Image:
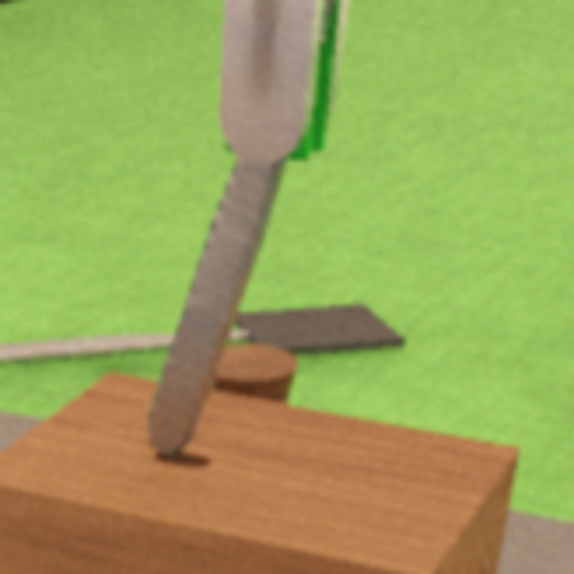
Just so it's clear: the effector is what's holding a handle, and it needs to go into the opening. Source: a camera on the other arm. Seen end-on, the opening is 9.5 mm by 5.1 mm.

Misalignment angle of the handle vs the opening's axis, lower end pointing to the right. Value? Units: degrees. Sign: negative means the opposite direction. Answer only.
-14
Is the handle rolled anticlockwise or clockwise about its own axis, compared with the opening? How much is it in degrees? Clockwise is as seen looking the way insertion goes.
Can't tell exactly from this view: somewhere between 21 degrees clockwise and 12 degrees anticlockwise. A closer look or another angle would help.
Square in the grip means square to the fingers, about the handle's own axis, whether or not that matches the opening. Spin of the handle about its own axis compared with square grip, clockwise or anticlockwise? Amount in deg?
Hard to tell from this view: somewhere between 12 degrees clockwise and 20 degrees anticlockwise. A closer look or another angle would help.
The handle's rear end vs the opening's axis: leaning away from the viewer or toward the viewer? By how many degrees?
toward, 9 degrees
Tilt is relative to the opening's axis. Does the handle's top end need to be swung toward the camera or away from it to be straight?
The top end needs to be swung away from the camera.
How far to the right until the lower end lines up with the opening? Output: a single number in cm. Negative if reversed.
+0.3
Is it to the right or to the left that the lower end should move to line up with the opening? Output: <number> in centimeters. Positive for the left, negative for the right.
-0.3
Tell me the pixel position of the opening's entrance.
[182, 459]
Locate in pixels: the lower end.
[162, 449]
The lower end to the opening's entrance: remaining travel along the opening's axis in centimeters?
0.1 cm
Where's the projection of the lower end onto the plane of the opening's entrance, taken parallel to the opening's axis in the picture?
[162, 454]
